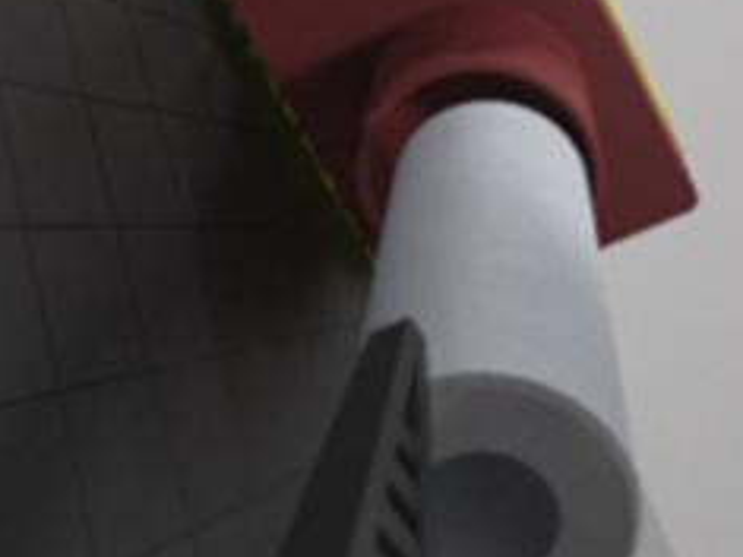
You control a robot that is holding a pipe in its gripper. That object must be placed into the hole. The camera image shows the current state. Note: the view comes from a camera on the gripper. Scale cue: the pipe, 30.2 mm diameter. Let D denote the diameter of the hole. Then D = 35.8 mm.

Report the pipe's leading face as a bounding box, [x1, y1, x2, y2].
[394, 102, 586, 279]
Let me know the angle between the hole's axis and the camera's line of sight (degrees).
27 degrees
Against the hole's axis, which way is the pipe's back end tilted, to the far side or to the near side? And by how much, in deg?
0 degrees
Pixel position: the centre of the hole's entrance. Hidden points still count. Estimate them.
(475, 178)
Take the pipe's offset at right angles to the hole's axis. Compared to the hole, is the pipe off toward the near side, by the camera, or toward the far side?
Toward the near side, 1.3 mm.
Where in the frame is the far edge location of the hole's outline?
(472, 277)
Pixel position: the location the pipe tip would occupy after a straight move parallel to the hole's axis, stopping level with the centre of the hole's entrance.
(490, 172)
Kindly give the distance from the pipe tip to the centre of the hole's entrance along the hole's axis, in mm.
6.8 mm
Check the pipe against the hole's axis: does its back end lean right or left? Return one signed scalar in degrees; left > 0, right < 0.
0
